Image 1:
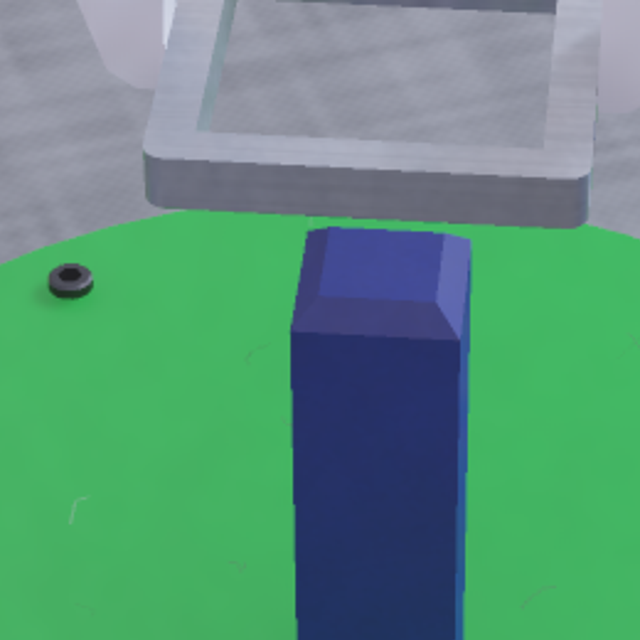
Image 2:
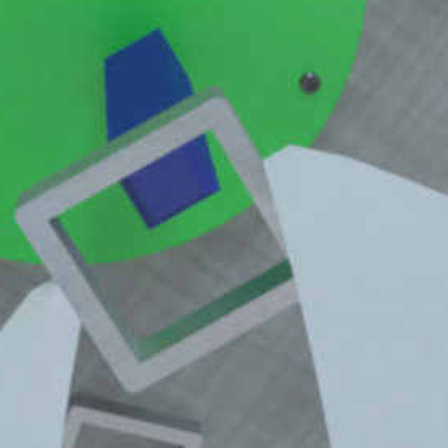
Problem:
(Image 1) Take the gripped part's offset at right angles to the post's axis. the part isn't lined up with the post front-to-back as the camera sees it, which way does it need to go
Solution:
forward, toward the camera
